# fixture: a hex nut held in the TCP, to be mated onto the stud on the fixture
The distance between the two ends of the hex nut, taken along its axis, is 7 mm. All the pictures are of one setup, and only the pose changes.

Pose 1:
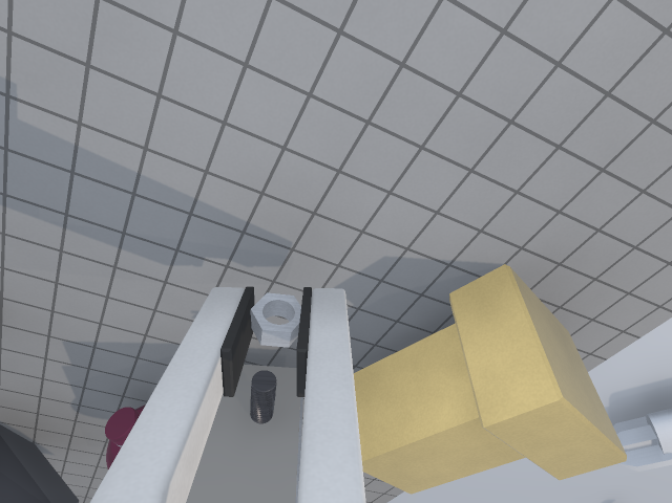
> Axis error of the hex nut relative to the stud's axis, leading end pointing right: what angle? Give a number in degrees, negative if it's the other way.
-2
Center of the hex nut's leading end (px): [276, 327]
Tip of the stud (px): [264, 380]
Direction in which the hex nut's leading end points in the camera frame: [-0.17, 0.73, 0.66]

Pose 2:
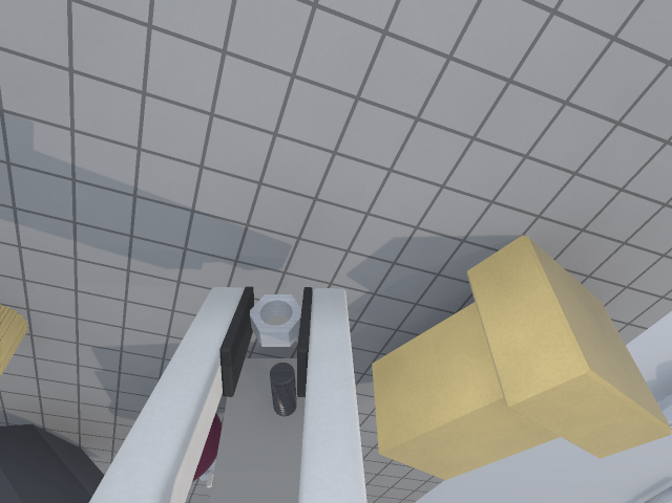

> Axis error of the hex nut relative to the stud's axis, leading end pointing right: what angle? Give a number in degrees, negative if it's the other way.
0
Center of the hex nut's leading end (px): [277, 328]
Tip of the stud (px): [282, 372]
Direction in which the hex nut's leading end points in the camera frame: [-0.03, 0.73, 0.69]

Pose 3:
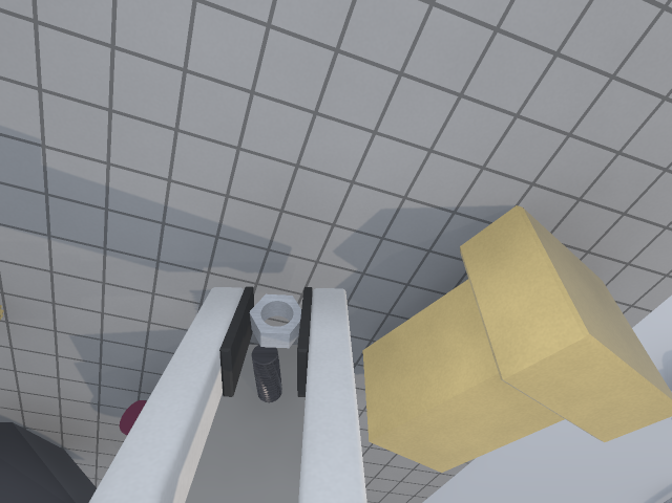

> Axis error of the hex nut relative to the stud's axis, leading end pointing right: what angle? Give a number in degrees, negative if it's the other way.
-4
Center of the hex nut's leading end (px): [277, 328]
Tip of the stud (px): [264, 353]
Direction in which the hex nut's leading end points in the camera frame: [-0.10, 0.71, 0.70]

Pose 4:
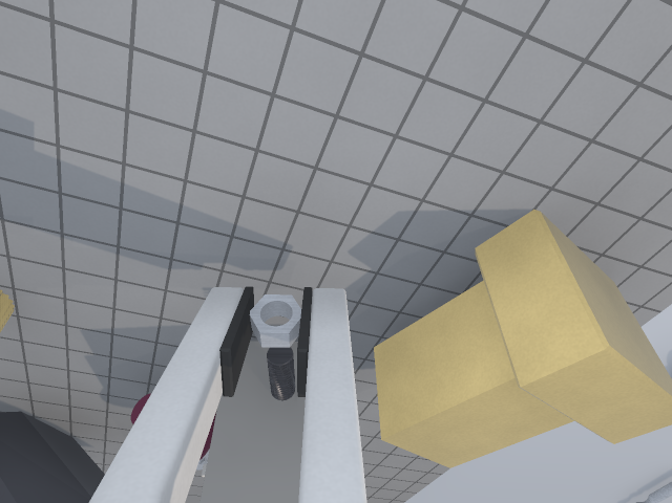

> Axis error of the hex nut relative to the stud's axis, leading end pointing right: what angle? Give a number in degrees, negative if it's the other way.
0
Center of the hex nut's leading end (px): [277, 328]
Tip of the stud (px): [279, 353]
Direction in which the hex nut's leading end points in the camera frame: [-0.04, 0.71, 0.70]

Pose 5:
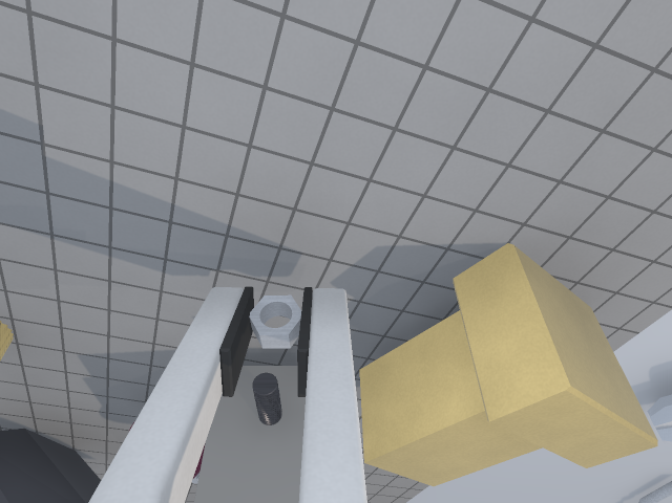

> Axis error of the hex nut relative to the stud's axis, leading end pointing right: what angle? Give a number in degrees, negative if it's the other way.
2
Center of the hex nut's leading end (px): [278, 328]
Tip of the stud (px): [264, 383]
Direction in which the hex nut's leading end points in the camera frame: [0.00, 0.68, 0.73]

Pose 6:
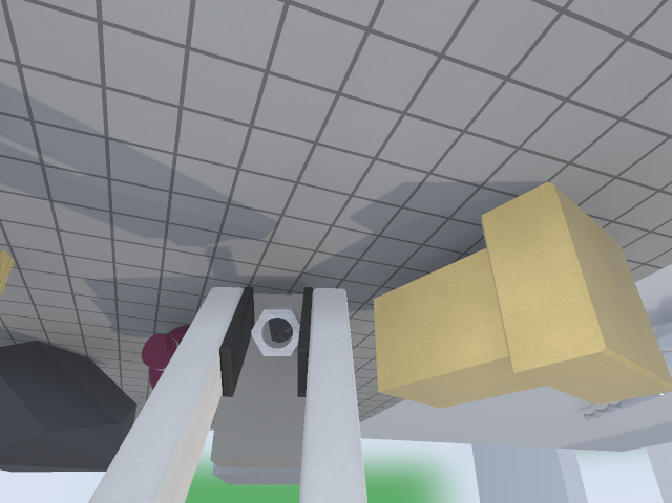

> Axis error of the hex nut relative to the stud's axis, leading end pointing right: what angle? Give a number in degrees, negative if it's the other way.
6
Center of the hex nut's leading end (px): [279, 327]
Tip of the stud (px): [281, 320]
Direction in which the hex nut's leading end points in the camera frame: [-0.04, -0.05, 1.00]

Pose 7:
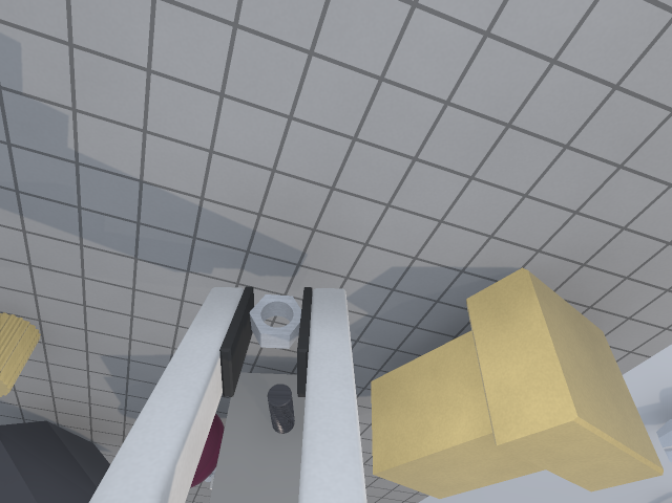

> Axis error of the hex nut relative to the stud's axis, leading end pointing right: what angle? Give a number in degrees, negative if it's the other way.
-5
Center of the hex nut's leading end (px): [276, 328]
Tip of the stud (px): [279, 394]
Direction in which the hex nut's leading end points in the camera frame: [-0.11, 0.69, 0.72]

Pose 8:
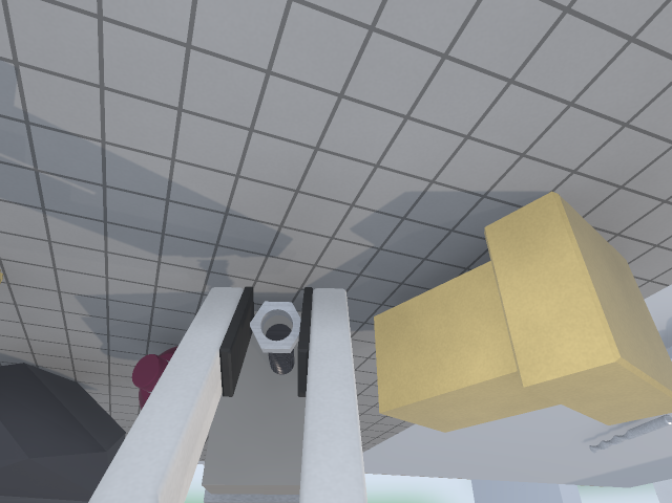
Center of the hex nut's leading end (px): [278, 330]
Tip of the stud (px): [278, 335]
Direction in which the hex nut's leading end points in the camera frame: [-0.06, 0.37, 0.93]
